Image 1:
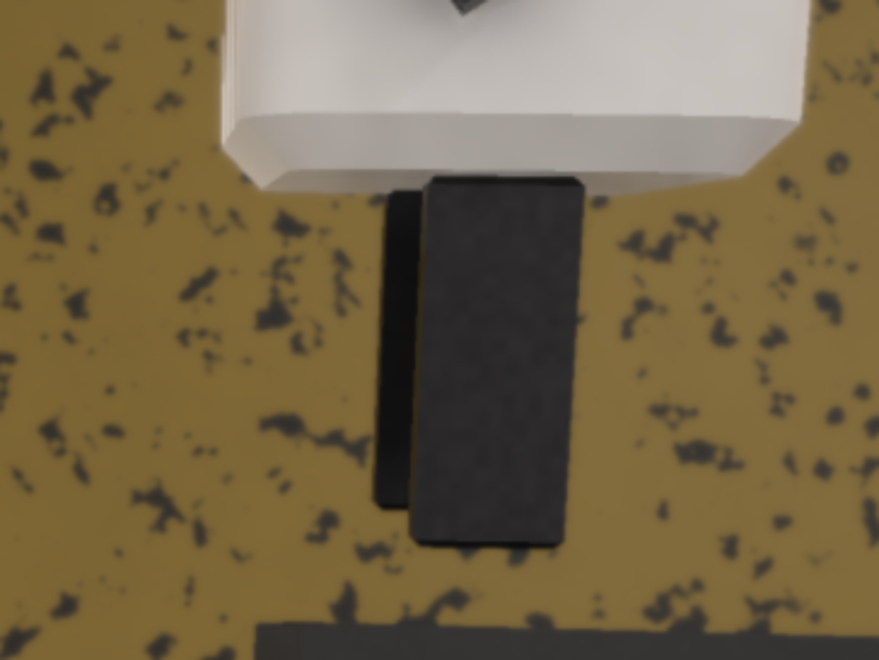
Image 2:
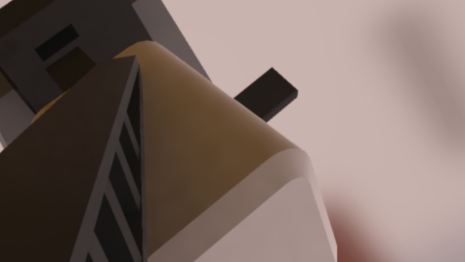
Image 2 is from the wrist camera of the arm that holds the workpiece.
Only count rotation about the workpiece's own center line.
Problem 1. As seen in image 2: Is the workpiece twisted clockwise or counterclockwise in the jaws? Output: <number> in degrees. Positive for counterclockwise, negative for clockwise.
9.9
